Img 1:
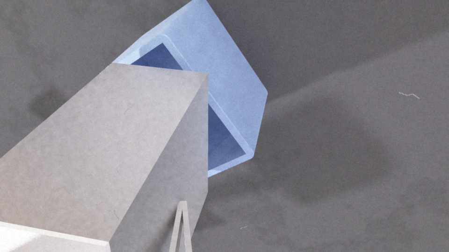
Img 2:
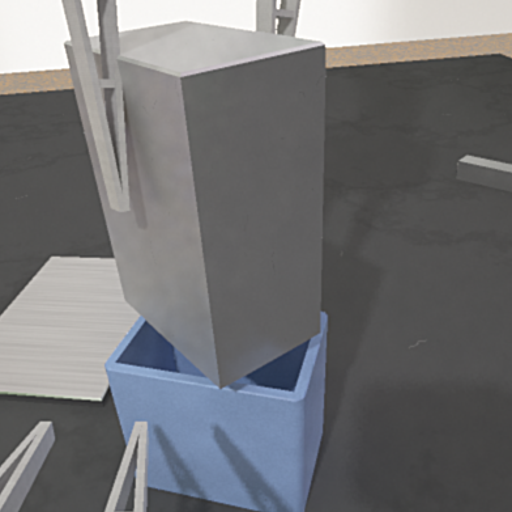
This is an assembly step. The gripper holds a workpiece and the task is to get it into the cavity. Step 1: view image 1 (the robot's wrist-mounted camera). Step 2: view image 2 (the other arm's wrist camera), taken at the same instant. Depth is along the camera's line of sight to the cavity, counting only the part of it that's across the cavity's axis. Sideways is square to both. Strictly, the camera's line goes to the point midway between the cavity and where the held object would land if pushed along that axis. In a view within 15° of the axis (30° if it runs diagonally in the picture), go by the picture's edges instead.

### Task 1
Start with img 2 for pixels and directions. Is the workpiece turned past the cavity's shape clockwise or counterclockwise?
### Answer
clockwise
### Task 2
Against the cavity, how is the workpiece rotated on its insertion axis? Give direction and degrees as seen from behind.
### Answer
Clockwise 36°
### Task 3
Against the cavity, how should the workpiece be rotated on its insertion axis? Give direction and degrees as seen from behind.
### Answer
Anticlockwise 36°
